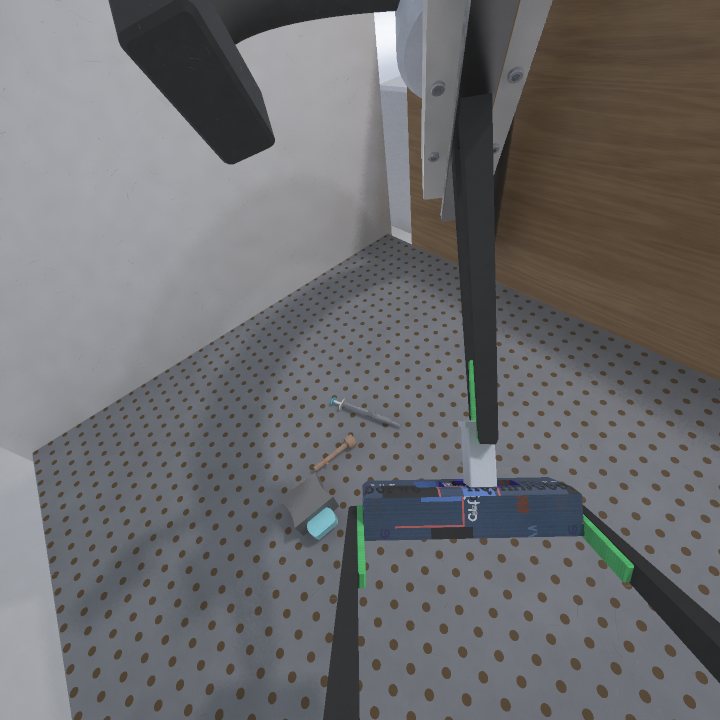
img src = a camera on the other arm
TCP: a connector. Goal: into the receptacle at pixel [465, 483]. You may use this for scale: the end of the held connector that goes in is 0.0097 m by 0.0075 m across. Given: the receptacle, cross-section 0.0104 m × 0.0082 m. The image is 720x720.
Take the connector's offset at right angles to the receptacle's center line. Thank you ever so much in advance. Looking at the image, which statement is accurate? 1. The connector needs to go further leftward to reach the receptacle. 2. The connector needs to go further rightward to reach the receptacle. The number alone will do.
1

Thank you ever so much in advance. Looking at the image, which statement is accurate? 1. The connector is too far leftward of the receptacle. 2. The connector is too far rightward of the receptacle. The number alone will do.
2
